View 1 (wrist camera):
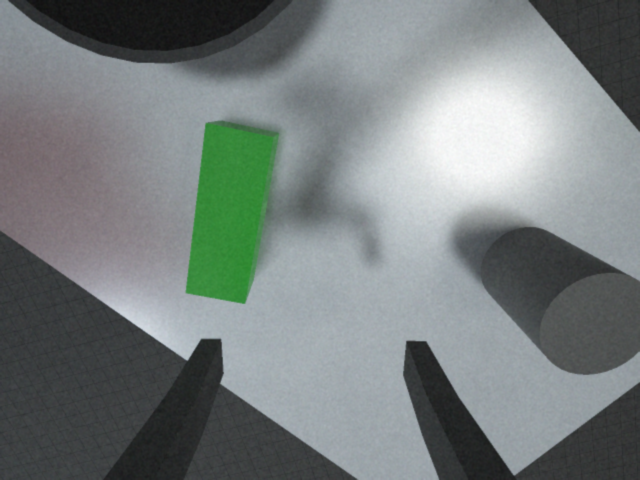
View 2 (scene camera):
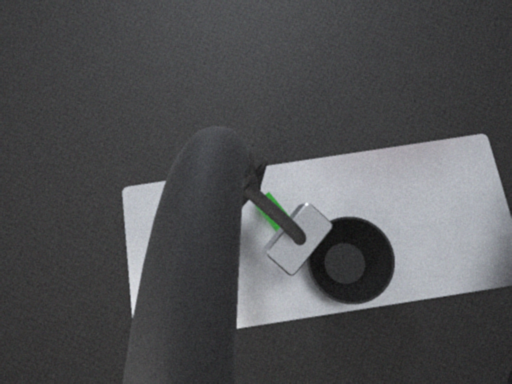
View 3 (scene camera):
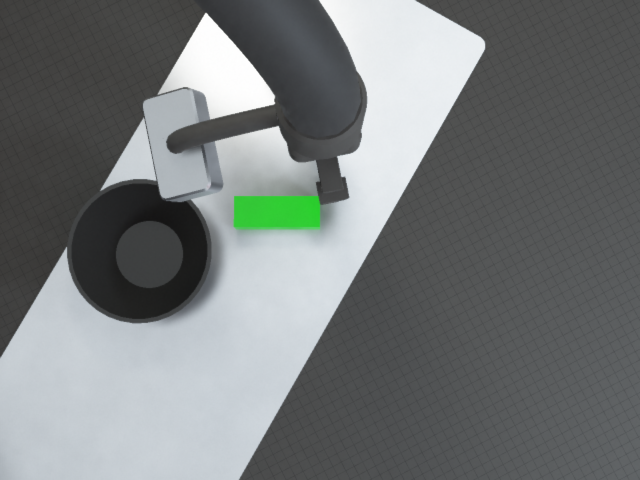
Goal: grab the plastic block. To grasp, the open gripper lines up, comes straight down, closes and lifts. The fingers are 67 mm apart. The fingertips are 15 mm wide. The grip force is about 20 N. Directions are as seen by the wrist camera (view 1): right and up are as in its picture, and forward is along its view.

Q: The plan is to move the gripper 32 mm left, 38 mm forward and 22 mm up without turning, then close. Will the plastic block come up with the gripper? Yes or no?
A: Yes

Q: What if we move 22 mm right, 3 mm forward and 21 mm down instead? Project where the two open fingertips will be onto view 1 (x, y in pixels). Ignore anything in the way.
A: (282, 408) and (459, 410)

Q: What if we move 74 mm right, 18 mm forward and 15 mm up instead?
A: (411, 307) and (573, 308)

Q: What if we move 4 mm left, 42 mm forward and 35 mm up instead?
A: (235, 257) and (378, 259)
